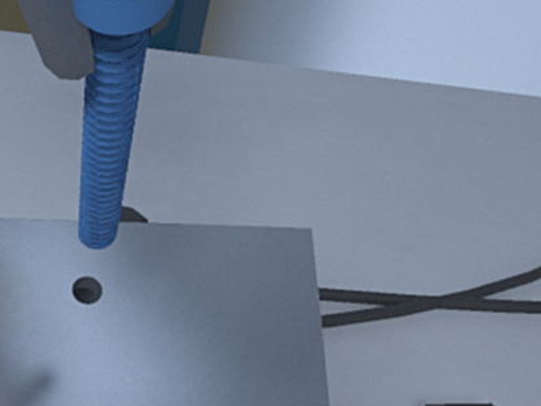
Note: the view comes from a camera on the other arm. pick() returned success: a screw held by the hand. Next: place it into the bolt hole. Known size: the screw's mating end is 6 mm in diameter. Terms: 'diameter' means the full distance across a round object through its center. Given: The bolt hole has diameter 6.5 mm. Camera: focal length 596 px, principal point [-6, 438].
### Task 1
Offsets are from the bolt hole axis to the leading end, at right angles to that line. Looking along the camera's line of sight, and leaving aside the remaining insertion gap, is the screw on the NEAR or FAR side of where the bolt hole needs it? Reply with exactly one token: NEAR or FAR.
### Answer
NEAR
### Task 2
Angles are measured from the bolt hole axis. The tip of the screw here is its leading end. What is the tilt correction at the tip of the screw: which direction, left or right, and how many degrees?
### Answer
Left, 7°
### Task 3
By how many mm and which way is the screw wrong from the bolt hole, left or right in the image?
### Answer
2 mm left
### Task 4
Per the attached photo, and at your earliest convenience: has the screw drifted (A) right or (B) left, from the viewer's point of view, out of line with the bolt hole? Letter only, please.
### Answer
B
